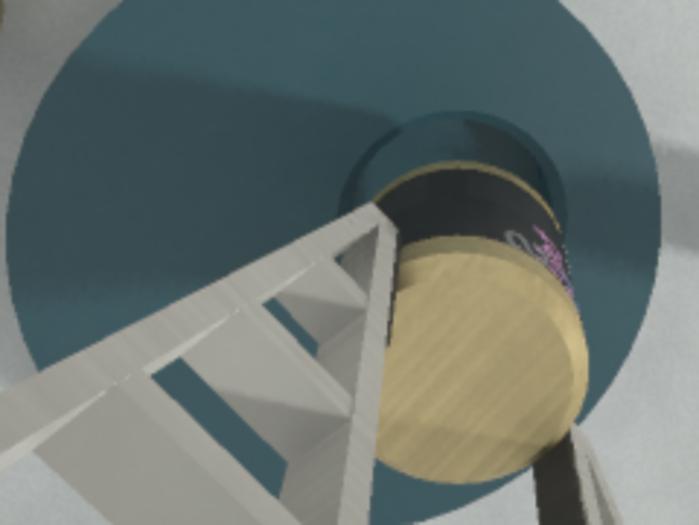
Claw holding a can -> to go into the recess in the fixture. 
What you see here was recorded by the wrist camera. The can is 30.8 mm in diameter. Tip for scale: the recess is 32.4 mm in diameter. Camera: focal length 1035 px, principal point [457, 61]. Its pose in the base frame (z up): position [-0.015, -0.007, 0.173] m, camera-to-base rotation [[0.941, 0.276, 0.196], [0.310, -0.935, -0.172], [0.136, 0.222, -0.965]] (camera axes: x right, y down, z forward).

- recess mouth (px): [453, 222]
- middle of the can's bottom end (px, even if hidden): [457, 254]
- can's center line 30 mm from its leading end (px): [458, 368]
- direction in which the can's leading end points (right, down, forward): [0.00, -0.27, 0.96]
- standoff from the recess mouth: 11 mm
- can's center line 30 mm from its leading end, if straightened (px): [492, 356]
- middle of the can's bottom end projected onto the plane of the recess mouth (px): [448, 227]
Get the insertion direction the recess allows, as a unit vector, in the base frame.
[0.00, 0.00, -1.00]
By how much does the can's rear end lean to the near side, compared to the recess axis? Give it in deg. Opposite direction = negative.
-0.2
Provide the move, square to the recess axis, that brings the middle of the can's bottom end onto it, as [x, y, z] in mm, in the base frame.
[0.5, 0.9, 0.0]
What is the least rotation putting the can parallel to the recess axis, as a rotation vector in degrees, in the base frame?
[-5, 7, 0]
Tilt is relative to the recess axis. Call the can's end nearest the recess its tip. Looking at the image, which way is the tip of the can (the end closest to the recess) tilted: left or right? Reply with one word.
right
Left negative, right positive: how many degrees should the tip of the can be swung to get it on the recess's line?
-8.3°
